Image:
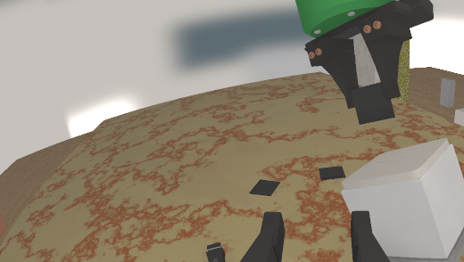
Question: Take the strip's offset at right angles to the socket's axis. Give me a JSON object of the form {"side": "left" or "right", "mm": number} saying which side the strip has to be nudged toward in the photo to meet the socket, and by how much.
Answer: {"side": "left", "mm": 1.2}

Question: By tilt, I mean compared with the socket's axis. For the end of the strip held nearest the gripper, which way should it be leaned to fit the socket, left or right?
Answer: left

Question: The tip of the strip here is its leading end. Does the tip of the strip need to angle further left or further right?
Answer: Further right

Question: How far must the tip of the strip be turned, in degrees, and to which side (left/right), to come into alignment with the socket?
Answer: 9 degrees, right
